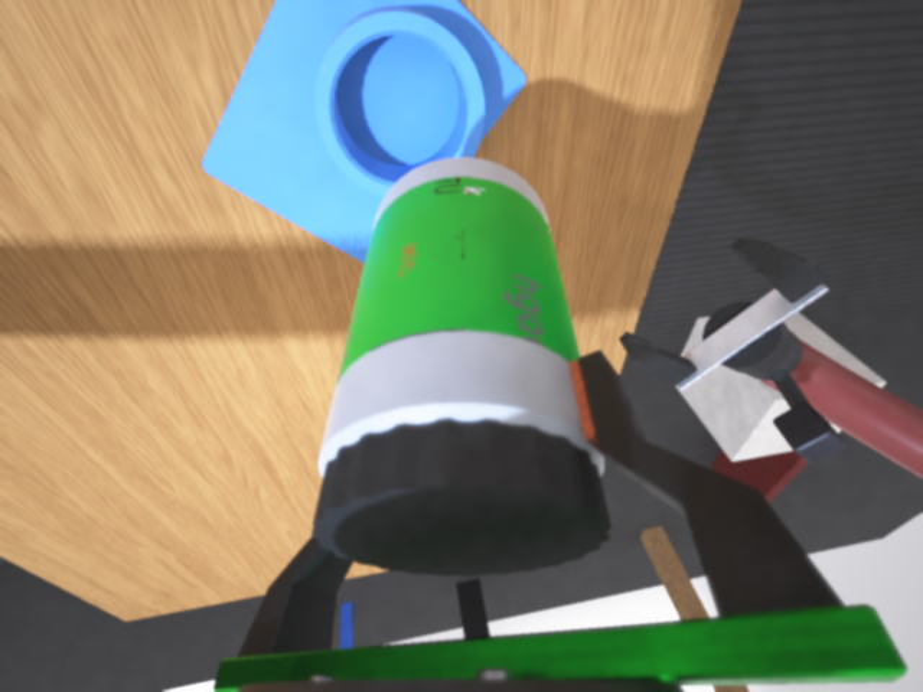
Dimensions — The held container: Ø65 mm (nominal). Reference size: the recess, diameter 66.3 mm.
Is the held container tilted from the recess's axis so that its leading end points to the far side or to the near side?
Near side
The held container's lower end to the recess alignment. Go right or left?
Left
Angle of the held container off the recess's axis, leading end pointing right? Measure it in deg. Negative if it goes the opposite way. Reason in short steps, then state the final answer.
Leading end at (461, 239)
50 mm back along its center line: (461, 337)
If it were straight, that would be at (490, 320)
The difference has a component of 33.3 px left
At about 3.36 px/mm, that's 33.3 / 3.36 = 9.9 mm
Its rear end leans asin(9.9 / 50) = 11° that way, so its leading end points right
Answer: 11
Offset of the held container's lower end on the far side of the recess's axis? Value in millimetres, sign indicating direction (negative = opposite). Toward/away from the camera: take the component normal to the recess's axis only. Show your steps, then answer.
Leading end at (461, 239), recess at (403, 117)
Gap along the axis ≈ 89.1 mm
Pushed straight in, it lands at (432, 159)
Its miss has a component of 49.5 px to the far side
Scale that way ≈ 2.08 px/mm
Offset = 49.5 / 2.08 = 23.8 mm
Answer: 23.8
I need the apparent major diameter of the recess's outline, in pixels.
150
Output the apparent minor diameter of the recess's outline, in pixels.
133
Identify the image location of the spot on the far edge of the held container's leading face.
(479, 296)
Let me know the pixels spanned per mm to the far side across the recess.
2.2
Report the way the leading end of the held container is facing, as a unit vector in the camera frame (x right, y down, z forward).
[0.00, -0.76, 0.65]
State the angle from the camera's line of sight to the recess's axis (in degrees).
14
